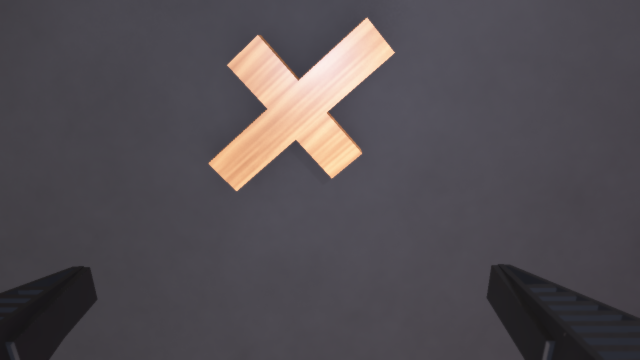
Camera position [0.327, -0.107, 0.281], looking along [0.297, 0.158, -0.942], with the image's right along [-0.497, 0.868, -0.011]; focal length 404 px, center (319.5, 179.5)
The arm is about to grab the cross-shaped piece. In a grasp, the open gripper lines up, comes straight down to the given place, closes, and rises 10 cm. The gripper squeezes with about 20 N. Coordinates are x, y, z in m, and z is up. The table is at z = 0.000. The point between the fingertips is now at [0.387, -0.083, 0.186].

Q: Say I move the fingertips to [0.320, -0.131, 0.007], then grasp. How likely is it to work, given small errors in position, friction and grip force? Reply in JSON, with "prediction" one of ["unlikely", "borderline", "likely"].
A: {"prediction": "unlikely"}
